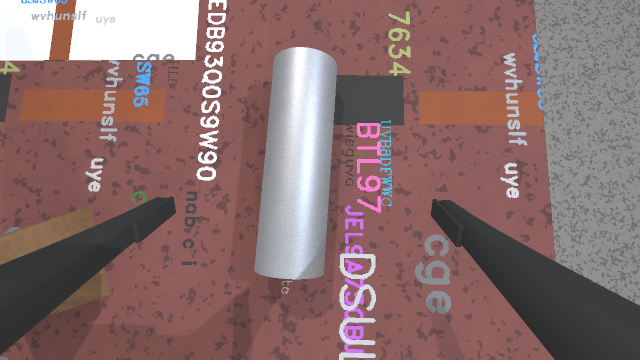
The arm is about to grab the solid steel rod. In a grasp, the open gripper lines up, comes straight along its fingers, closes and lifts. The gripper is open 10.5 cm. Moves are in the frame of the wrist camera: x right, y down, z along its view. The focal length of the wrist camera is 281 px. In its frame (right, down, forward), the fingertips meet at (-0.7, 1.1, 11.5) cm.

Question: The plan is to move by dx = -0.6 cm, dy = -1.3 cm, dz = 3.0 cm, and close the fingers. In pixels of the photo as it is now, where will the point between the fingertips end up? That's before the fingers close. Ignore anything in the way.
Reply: (294, 175)

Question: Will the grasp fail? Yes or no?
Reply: Yes

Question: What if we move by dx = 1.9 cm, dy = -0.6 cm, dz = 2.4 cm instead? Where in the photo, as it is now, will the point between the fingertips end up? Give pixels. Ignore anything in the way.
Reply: (342, 189)

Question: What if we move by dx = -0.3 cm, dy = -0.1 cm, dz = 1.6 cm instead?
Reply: (297, 199)

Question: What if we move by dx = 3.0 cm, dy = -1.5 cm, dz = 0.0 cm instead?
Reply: (373, 168)

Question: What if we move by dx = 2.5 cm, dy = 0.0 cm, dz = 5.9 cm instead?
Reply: (349, 197)
